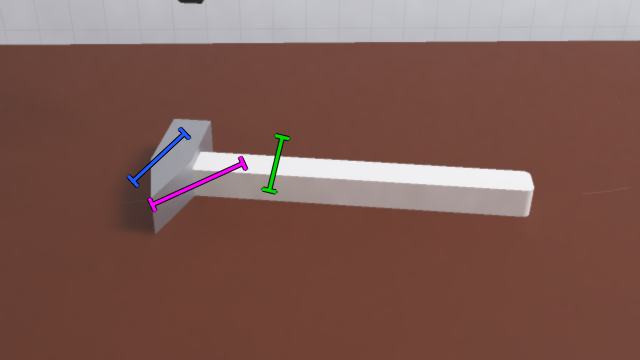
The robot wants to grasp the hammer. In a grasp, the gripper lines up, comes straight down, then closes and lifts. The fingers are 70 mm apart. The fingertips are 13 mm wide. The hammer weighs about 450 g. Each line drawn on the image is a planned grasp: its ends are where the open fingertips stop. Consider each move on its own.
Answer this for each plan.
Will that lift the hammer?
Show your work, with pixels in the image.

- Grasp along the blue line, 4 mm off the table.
Open fingertips: [133, 181] and [184, 133]
Way in: clear.
The fingers overlap it by 21 mm from their tips.
They meet a corner or a slope.
That's too steep for friction to hold.
Answer: No.

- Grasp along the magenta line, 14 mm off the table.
Open fingertips: [152, 204] and [243, 163]
Way in: a finger hits the hammer at [151, 194].
Answer: No.
